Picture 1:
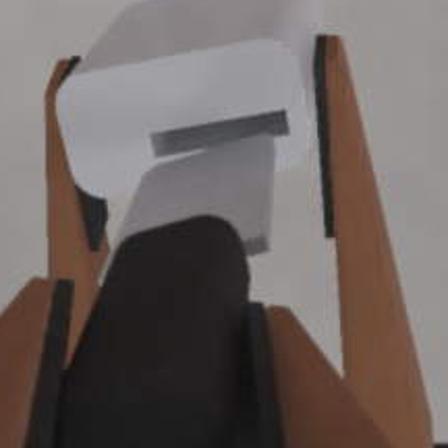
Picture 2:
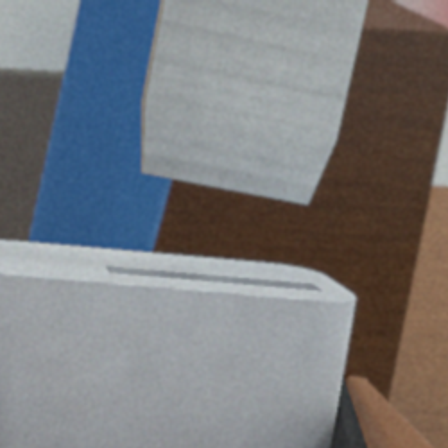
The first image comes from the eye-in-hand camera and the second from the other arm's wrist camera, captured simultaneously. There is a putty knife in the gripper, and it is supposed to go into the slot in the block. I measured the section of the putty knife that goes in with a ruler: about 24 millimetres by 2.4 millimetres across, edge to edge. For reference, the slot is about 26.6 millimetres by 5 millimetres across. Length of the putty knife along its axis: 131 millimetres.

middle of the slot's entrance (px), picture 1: x=219, y=134
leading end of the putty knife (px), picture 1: x=211, y=151
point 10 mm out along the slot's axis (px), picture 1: x=212, y=150
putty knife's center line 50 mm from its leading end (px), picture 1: x=192, y=225
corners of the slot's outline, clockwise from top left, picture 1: x=149, y=133, x=285, y=109, x=290, y=134, x=155, y=158
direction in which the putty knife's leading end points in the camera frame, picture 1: [0.15, -0.39, 0.91]
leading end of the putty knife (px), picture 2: x=225, y=188
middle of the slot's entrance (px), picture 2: x=213, y=278
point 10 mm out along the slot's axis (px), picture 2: x=224, y=196
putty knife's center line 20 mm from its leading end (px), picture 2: x=261, y=17
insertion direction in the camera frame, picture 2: [-0.10, 0.95, 0.30]
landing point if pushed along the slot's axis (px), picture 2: x=213, y=278
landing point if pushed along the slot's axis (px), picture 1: x=219, y=133
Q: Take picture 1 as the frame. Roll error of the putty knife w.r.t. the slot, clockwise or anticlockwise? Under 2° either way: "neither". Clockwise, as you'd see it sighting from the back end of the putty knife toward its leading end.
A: anticlockwise
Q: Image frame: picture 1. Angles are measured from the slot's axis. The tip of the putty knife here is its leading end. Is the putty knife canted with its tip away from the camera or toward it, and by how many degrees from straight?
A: Tip away from the camera, 6.7°
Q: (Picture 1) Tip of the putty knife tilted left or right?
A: Left
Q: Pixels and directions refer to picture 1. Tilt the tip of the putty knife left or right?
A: Right
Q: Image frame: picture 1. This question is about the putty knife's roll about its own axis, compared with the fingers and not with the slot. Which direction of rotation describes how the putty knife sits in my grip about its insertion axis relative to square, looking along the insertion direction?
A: Counterclockwise
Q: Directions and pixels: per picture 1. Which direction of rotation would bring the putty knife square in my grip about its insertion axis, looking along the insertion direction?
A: Clockwise
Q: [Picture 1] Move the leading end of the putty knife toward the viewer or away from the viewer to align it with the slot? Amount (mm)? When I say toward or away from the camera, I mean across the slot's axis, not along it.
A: away, 0.1 mm
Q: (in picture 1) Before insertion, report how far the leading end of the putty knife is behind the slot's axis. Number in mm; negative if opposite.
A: -0.1
